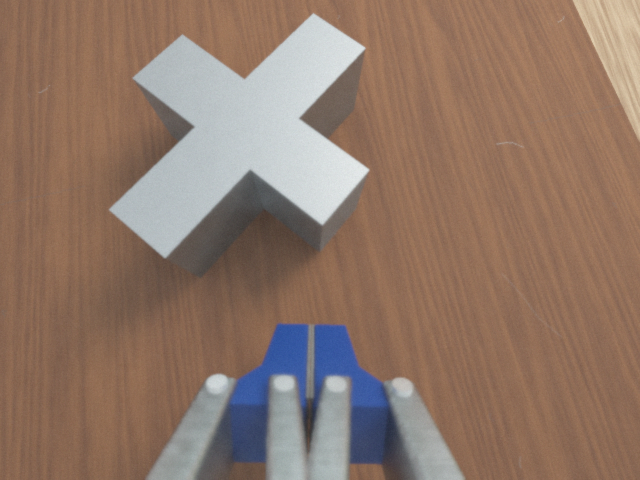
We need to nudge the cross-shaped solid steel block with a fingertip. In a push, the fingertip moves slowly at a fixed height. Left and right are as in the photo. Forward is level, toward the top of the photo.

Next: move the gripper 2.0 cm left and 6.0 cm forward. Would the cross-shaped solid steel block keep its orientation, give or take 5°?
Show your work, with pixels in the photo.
The push goes from (310, 347) to (257, 171).
In the photo, it goes mostly up.
The center of mass is at (255, 150).
The push's line passes through the center of mass.
Pushing up, through the center of mass, slides it with almost no turn.
Answer: Yes.
